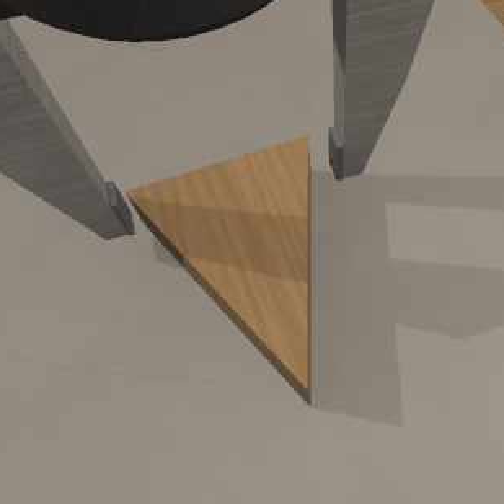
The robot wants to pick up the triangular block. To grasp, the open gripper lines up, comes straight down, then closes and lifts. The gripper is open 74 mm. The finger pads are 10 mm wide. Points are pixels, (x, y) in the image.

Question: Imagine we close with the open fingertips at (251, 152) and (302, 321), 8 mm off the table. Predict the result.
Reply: A finger hits the triangular block on the way in.
